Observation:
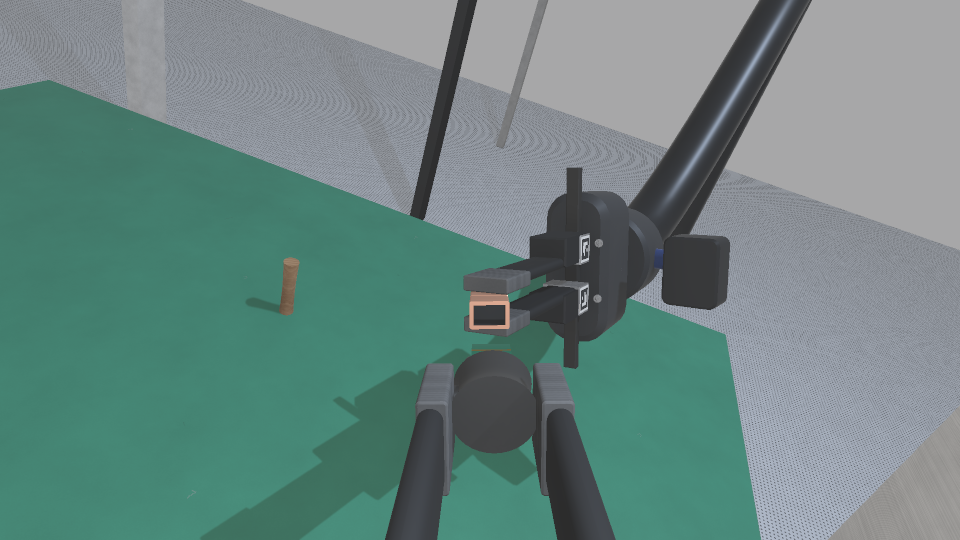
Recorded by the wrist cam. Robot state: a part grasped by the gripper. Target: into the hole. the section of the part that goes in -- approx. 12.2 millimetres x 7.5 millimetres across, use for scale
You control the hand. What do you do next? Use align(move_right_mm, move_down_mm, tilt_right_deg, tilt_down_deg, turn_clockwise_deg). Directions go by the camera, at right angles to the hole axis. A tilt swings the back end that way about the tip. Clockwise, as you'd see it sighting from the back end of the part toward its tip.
align(0.0, -0.3, 0, 0, 0)
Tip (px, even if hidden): (490, 354)
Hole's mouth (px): (489, 315)
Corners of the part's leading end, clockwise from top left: (472, 344), (508, 343), (508, 365), (473, 365)
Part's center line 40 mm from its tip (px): (493, 401)

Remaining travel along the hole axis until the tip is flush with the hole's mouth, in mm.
Can't tell exactly when looking along the axis: roughly 35 to 60 mm. A side view would settle it.
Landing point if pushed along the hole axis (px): (489, 315)
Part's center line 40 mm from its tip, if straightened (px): (492, 401)
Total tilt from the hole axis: 0°
